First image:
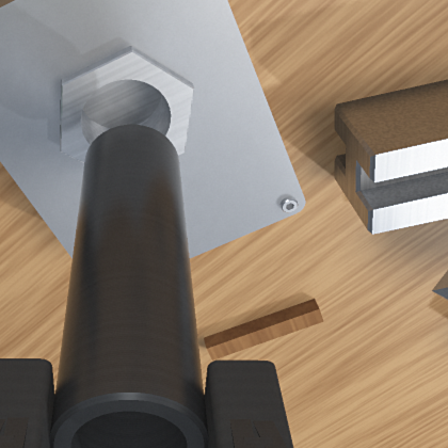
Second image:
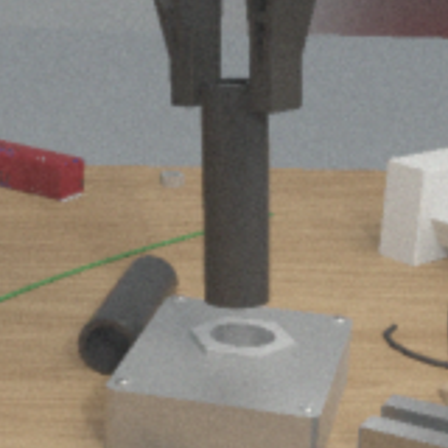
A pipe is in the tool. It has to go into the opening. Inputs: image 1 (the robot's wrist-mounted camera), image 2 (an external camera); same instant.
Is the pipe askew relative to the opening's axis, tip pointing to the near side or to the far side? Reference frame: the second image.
near side
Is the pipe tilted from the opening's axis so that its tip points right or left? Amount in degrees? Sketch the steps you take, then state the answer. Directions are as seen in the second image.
Tip at (237, 300)
50 mm back along its center line: (235, 171)
If it were straight, that would be at (245, 174)
The difference has a component of 10.5 px left
At about 2.68 px/mm, that's 10.5 / 2.68 = 3.9 mm
Its tail end leans asin(3.9 / 50) = 4° that way, so its tip points right
Answer: right, 4°
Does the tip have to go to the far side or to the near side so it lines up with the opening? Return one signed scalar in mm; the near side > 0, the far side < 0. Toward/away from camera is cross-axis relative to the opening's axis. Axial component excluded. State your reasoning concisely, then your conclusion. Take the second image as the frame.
The second image: tip at (237, 300), opening at (242, 335)
The first image: tip at (132, 166), opening at (126, 120)
Let g be the gap along the axis, d the offset away from the second image's camera, and s the offset to the right in the second image
s ≈ -2.9 mm
In the second image it looks 13.1 mm out along the axis: 0.93 g + 0.36 d = 13.1
In the first image it looks 12.2 mm out along the axis: 0.51 g - 0.78 d - 0.36 s = 12.2
Solving: g = 15.7 mm, d = -4.1 mm
Answer: -4.1
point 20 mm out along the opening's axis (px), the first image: (134, 159)
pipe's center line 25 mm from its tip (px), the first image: (131, 222)
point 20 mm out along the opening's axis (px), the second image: (245, 286)
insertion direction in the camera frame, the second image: [-0.04, 0.95, 0.31]
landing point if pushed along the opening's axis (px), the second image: (234, 338)
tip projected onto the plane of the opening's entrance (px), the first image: (126, 136)
